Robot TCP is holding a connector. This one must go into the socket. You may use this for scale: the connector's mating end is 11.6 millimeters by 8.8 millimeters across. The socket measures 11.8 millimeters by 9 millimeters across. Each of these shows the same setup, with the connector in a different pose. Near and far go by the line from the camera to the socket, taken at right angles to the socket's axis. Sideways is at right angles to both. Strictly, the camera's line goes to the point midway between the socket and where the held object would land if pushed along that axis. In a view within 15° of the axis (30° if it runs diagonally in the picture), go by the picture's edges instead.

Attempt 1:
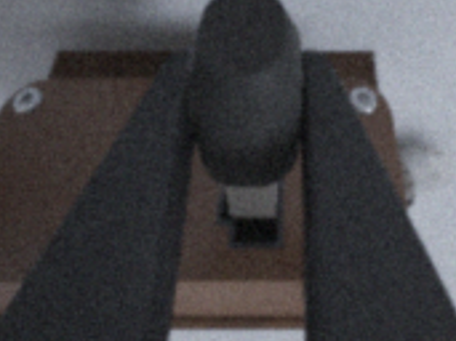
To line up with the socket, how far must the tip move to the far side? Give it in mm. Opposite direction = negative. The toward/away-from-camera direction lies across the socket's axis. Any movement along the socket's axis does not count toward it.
0
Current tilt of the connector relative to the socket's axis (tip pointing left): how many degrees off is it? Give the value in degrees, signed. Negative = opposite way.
0
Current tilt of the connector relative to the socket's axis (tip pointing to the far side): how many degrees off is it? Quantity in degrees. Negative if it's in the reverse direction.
0
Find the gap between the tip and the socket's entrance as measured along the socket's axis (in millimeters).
9

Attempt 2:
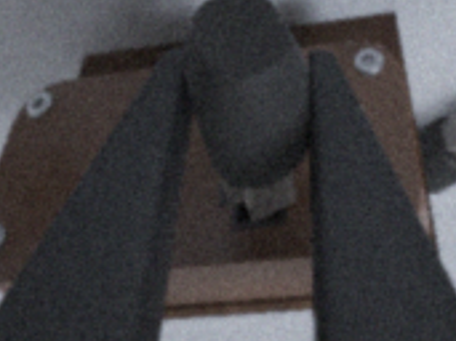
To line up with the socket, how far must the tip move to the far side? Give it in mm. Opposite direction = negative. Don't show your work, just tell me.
0
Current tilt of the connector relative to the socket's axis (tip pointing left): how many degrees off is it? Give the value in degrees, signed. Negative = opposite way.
10
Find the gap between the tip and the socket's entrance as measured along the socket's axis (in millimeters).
1

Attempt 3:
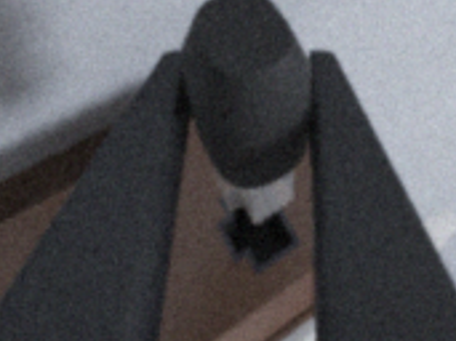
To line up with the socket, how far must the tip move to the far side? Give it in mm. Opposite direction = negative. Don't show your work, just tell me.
0
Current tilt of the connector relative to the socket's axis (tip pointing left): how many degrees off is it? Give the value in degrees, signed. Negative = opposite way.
0
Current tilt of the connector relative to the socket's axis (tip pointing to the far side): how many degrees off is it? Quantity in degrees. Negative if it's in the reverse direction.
0
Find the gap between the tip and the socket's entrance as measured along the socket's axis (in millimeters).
16

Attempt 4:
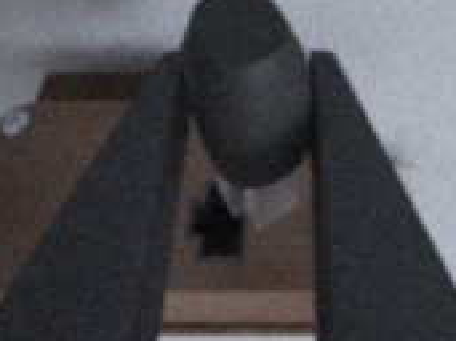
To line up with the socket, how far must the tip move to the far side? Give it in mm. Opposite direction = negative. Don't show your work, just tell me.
4
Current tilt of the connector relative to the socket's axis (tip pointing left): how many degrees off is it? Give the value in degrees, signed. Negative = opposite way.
-1
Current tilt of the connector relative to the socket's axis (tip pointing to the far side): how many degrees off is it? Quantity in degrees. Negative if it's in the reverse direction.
-3
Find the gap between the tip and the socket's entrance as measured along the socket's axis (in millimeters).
21

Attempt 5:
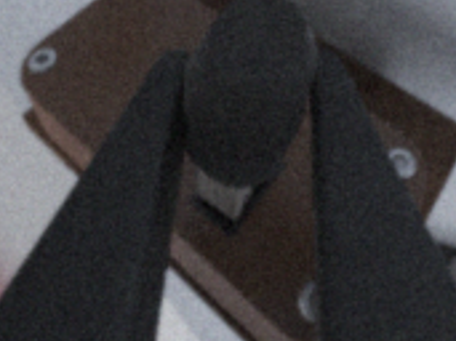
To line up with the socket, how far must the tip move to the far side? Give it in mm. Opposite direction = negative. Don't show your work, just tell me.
0
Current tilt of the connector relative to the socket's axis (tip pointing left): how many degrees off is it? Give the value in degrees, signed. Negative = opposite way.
6
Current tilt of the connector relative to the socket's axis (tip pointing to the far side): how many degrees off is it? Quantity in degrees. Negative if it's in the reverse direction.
3
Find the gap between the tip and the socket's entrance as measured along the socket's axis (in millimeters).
3
